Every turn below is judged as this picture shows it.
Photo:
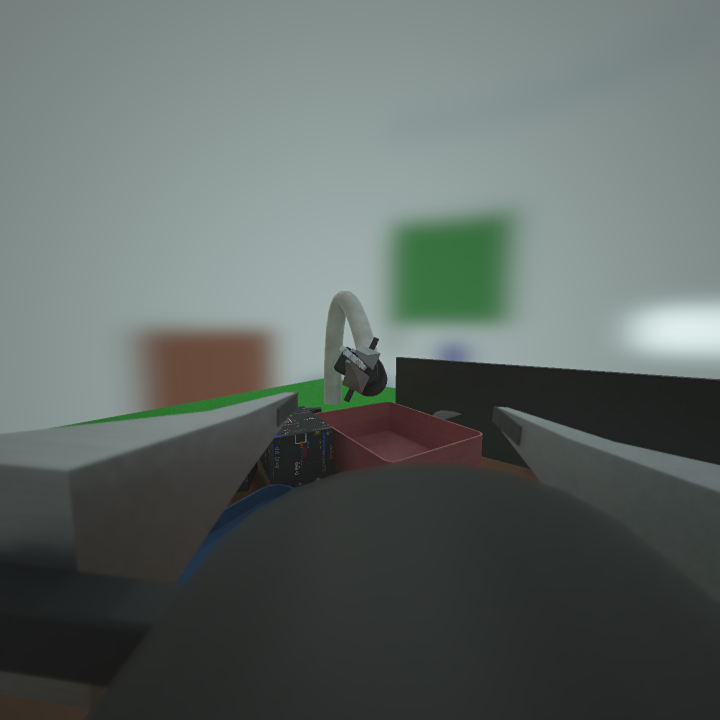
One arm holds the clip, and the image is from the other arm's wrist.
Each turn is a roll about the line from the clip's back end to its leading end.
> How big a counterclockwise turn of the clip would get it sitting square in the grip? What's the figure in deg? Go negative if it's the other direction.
11
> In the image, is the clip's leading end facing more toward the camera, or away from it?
toward
